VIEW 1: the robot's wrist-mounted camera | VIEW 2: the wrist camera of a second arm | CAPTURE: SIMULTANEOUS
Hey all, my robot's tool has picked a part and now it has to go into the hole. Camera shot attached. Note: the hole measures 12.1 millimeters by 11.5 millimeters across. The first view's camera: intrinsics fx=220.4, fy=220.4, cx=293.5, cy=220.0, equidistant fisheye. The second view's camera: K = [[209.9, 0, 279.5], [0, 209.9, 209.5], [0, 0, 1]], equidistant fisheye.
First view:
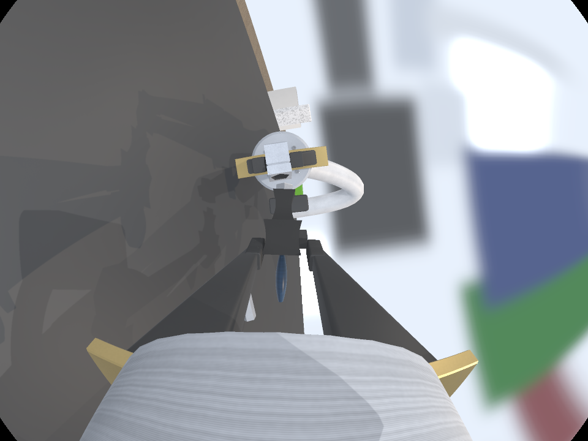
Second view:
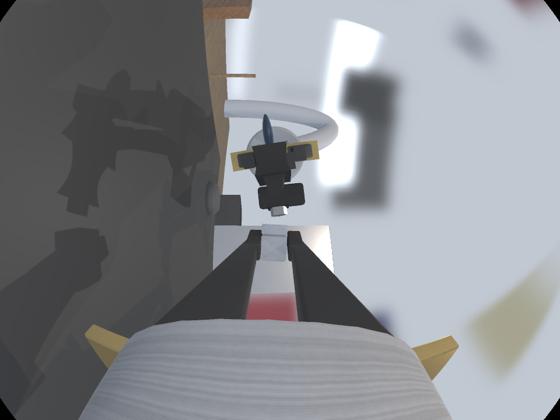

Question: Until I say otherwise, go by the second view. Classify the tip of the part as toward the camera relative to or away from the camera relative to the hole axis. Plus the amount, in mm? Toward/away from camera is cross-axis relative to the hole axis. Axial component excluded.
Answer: Hard to tell from this view: somewhere between 2 mm toward and 8 mm away. A closer look or another angle would help.
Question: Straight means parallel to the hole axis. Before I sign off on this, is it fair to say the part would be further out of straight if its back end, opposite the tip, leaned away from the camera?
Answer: Yes
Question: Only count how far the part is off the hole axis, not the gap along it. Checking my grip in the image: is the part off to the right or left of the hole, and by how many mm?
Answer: Right, 2 mm
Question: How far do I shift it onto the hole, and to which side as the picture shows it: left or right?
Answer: 2 mm to the left
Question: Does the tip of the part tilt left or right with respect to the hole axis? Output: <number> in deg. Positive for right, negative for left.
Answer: +11
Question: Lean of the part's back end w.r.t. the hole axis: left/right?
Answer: Left
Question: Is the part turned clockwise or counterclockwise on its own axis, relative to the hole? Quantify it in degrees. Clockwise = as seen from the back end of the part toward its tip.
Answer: Unclear from this view: somewhere between 22° clockwise and 6° counterclockwise. A closer look or another angle would help.
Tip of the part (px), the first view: (284, 185)
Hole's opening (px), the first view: (280, 176)
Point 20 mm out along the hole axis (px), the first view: (284, 204)
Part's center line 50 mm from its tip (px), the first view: (281, 257)
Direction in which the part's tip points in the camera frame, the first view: [0.03, -0.99, 0.15]
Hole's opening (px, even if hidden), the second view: (275, 225)
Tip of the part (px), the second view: (279, 215)
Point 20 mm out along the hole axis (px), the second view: (277, 196)
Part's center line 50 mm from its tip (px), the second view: (270, 149)
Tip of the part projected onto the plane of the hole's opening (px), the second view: (278, 225)
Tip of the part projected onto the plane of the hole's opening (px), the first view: (283, 176)
